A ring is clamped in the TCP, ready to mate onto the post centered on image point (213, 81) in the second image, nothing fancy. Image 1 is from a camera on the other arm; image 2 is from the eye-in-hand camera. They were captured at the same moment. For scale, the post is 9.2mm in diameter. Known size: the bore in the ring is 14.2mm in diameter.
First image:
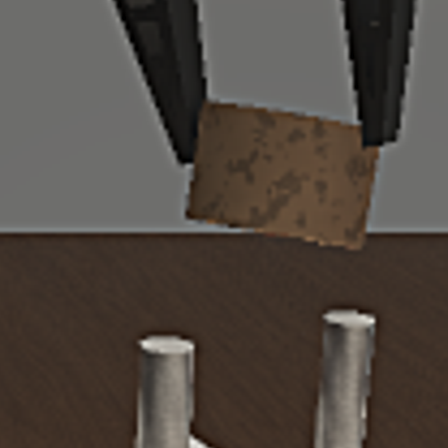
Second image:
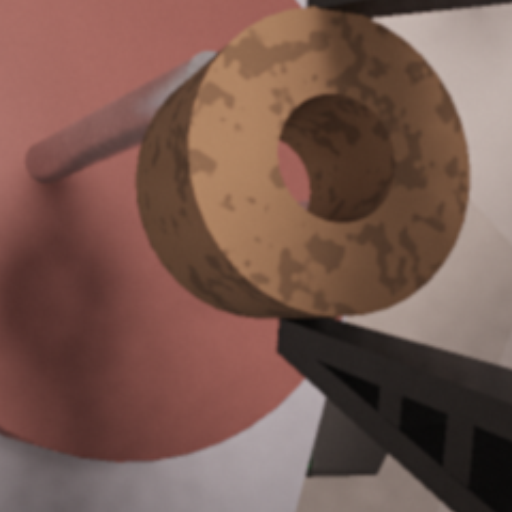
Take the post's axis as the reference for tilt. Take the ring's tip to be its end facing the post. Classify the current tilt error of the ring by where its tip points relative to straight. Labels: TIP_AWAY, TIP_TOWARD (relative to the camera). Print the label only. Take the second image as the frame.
TIP_AWAY
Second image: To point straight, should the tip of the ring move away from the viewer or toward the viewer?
toward
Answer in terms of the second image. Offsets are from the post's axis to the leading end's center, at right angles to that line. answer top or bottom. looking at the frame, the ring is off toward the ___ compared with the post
bottom
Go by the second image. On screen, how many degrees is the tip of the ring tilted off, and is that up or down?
4°, down
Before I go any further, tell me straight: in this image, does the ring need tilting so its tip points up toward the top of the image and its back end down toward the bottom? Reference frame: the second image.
Yes
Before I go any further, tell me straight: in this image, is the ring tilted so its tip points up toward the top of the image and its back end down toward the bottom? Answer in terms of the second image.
No
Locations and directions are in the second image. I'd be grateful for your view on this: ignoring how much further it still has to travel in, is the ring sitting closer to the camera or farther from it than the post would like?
closer
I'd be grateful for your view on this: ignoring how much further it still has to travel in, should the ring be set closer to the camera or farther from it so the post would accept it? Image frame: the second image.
farther
